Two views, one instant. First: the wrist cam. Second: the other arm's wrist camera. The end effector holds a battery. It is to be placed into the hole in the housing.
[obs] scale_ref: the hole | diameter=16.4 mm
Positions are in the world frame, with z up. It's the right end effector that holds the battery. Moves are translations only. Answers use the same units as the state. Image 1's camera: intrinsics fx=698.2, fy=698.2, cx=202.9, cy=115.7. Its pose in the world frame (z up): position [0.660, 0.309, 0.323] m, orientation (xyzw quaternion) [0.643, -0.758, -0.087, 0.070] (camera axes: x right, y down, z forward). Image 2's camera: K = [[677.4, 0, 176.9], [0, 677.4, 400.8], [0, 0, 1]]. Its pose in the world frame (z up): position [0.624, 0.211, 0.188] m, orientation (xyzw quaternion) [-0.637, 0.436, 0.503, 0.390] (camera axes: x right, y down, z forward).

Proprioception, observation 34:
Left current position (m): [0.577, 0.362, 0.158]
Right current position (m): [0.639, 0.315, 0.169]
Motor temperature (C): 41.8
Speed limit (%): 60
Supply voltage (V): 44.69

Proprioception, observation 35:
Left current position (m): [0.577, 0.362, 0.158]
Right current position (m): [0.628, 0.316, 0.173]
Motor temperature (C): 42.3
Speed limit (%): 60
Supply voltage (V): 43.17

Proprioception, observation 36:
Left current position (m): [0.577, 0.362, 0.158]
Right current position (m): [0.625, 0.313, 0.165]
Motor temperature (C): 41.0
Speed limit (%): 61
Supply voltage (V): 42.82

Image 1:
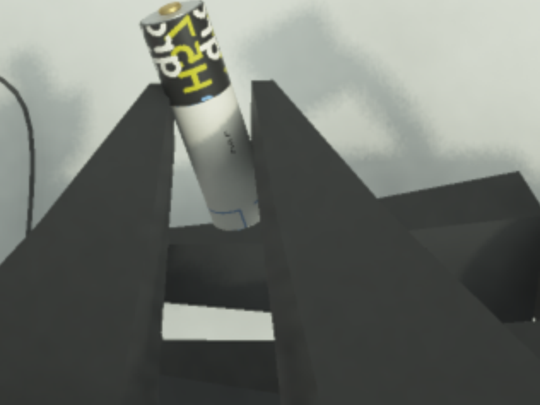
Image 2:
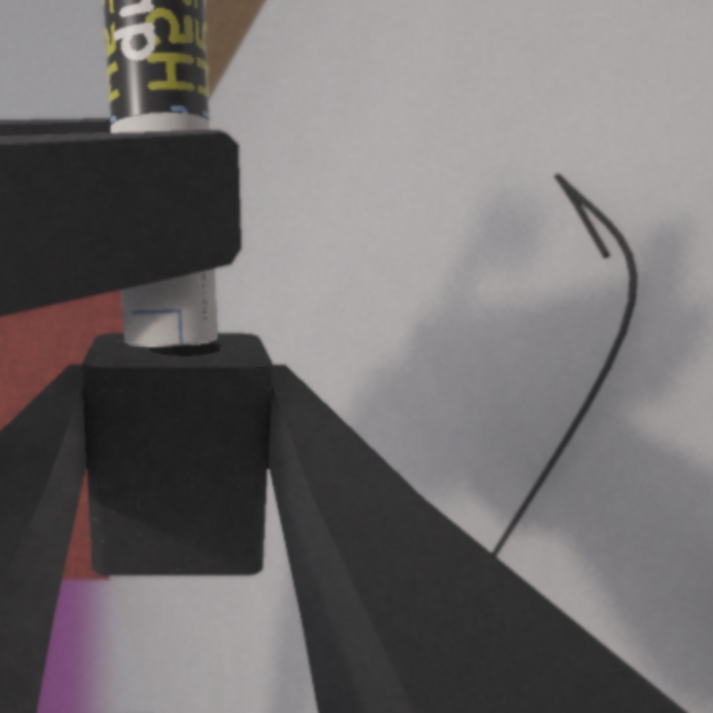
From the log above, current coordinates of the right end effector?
[0.625, 0.313, 0.165]
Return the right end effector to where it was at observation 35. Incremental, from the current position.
[0.003, 0.003, 0.008]
